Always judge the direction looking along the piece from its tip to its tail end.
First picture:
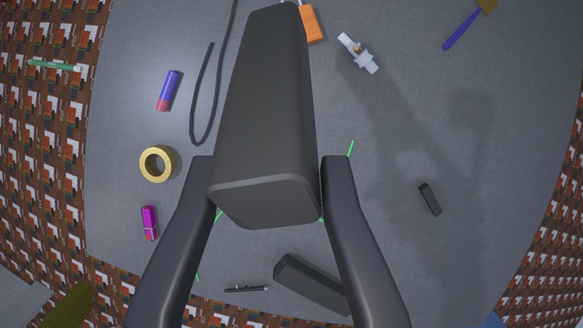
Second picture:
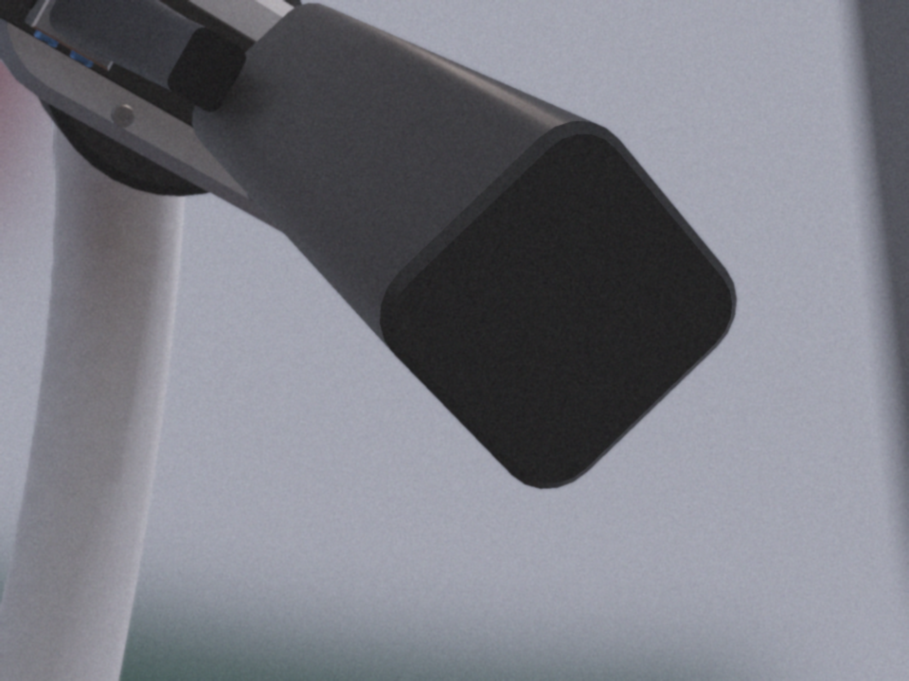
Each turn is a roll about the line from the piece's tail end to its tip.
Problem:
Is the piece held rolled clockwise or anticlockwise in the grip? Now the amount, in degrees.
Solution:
Clockwise, 16°
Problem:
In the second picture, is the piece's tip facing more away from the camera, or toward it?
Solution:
Toward
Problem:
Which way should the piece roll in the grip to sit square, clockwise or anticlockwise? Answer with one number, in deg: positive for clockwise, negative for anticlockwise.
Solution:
-16
